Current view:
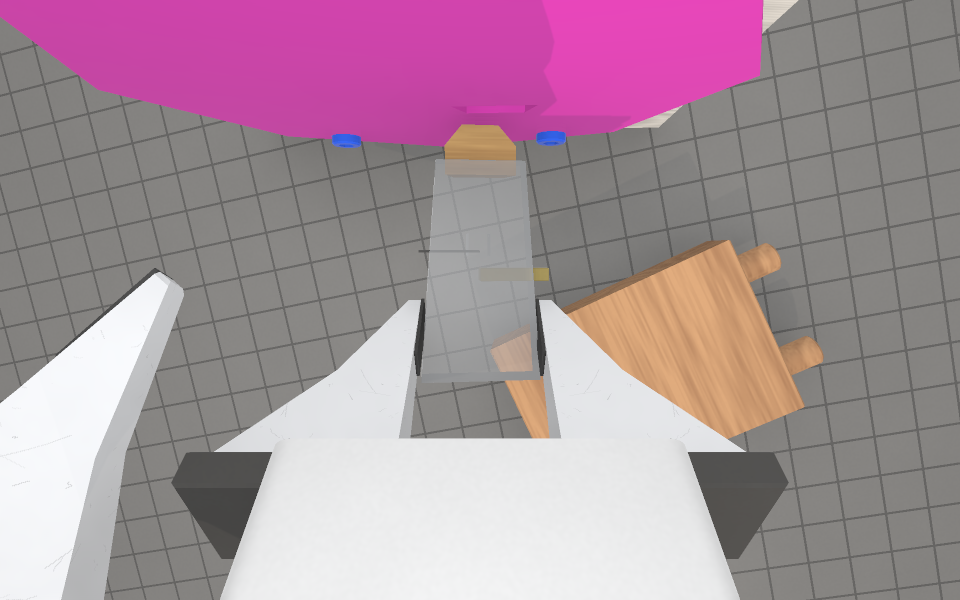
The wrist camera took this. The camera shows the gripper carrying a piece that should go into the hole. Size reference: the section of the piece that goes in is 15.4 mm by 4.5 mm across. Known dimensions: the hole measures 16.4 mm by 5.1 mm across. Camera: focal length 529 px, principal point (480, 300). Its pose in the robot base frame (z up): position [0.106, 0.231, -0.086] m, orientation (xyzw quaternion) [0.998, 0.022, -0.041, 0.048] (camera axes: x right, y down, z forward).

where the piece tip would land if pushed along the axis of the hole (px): (479, 125)
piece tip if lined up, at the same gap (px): (494, 110)
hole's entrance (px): (494, 109)
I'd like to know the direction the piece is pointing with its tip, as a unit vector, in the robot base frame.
[-0.04, 1.00, 0.00]
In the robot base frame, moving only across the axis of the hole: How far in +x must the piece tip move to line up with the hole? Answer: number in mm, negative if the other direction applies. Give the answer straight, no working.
4.0
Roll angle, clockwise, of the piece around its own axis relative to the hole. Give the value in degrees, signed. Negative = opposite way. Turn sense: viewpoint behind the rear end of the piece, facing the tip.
11
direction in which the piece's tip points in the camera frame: [0.00, -1.00, -0.10]
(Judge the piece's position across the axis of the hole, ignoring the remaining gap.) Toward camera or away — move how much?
13.2 mm toward the camera.
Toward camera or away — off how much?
13.2 mm away from the camera.
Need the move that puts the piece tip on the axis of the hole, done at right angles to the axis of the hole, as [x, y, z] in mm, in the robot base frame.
[4.0, 0.1, 12.9]
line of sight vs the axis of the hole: 76°
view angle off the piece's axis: 77°
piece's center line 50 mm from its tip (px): (479, 352)
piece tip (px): (479, 126)
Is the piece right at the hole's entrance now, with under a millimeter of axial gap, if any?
yes
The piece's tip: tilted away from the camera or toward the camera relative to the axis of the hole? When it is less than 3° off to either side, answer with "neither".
neither
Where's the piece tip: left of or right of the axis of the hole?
left
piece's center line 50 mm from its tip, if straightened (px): (478, 352)
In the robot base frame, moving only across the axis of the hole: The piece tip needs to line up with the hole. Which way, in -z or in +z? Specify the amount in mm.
+z, 12.9 mm
